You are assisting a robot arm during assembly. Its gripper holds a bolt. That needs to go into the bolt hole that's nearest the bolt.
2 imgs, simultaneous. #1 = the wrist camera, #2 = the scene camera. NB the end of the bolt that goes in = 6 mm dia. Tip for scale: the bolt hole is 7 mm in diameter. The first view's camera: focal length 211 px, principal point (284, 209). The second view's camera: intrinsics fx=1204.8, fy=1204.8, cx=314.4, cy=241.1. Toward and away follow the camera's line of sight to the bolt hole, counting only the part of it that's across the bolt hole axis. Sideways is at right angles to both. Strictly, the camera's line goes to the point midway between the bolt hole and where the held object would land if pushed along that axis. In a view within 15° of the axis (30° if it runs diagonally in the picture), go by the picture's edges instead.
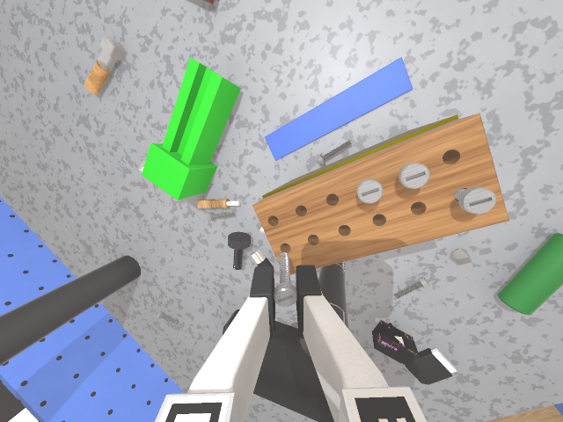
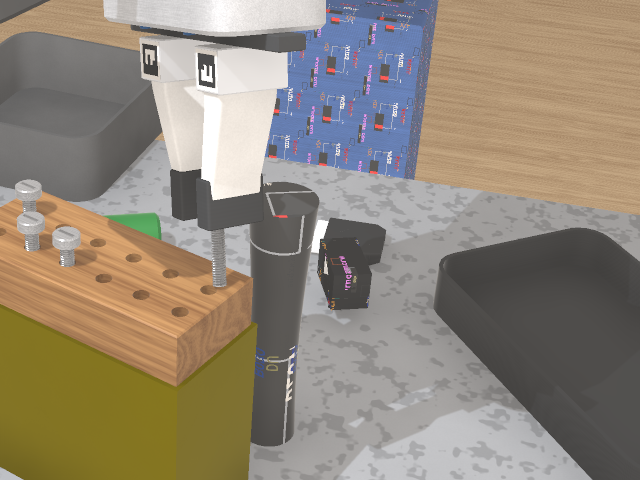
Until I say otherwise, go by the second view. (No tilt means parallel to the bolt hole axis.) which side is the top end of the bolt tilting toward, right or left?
left
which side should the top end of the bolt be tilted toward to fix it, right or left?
right
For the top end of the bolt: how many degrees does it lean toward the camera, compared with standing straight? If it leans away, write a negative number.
-16.8°
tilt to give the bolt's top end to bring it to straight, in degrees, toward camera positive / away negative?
+16.8°
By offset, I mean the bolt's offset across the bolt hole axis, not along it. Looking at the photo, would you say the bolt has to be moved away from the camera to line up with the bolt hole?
No
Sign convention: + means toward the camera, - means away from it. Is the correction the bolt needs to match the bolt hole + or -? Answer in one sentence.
The correction is +.
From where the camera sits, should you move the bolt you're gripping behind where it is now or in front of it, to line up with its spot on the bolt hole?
In front
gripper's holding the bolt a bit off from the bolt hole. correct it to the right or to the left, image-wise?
to the left
